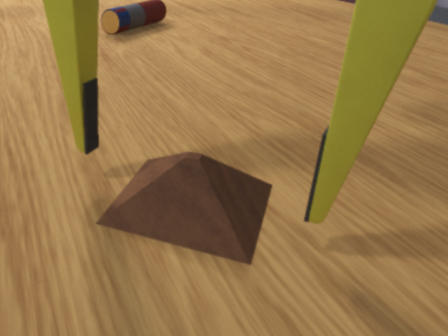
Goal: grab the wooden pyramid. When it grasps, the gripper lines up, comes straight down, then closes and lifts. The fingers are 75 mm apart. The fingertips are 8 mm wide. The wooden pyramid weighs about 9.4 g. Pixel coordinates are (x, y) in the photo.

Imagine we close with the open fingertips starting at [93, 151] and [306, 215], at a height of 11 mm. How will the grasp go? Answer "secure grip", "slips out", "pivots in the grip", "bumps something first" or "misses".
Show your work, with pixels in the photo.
Way in: clear.
The fingers overlap it by 8 mm from their tips.
They meet a corner or a slope.
That's too steep for friction to hold.
Answer: slips out
